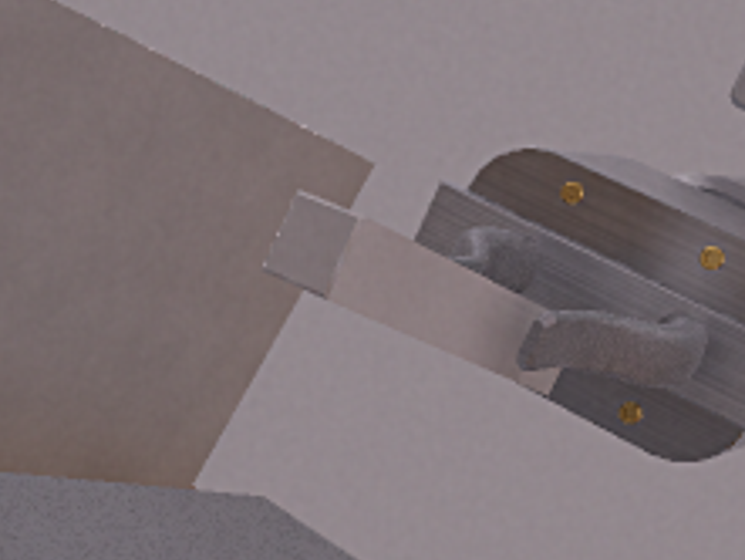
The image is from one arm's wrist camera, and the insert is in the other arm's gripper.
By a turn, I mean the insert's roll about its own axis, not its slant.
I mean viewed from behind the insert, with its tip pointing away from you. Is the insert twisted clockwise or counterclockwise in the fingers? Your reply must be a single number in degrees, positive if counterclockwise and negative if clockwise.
-4
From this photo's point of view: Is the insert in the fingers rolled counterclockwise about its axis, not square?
yes
